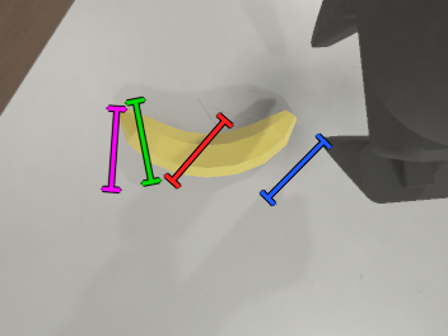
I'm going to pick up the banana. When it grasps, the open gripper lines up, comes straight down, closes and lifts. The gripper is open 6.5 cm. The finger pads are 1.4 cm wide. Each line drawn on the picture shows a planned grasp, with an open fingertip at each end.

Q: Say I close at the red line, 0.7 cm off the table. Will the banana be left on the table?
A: No
